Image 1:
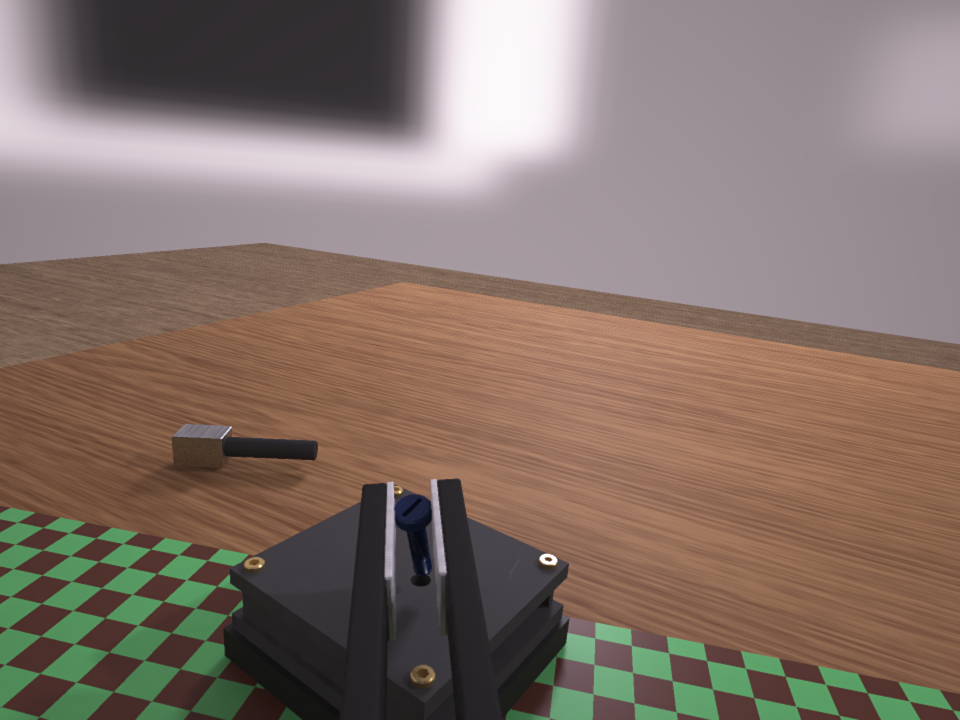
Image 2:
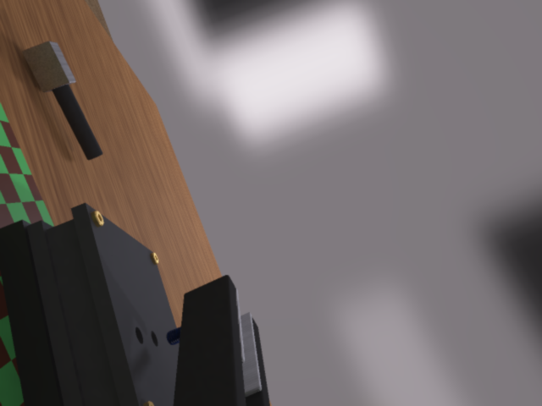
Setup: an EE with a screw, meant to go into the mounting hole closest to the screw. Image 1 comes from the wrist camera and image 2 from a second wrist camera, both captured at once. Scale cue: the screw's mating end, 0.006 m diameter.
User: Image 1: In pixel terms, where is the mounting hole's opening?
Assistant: (420, 580)
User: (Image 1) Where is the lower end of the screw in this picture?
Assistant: (423, 569)
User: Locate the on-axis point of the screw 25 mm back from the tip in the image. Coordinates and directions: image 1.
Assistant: (413, 516)
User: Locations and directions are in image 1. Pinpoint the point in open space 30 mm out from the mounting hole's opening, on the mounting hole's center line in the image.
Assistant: (425, 498)
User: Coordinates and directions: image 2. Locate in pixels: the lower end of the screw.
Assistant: (170, 338)
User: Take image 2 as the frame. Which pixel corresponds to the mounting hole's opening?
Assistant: (154, 338)
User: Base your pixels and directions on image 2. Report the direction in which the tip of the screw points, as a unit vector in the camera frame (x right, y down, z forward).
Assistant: [-0.87, 0.40, 0.29]
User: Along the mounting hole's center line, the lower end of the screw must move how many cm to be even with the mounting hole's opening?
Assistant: 0.70 cm
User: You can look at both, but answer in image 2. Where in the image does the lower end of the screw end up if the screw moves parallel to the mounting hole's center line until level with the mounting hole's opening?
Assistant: (154, 345)
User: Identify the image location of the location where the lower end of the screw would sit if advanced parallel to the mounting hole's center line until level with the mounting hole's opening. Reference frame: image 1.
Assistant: (422, 587)
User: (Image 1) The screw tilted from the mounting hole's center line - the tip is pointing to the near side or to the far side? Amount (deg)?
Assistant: far side, 18°
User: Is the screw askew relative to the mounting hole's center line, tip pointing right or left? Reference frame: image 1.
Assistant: right
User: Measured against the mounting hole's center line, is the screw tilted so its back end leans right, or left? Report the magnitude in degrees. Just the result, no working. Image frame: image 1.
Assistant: left, 8°
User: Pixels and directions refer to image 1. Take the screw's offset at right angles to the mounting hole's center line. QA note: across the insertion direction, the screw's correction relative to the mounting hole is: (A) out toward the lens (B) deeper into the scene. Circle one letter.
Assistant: B
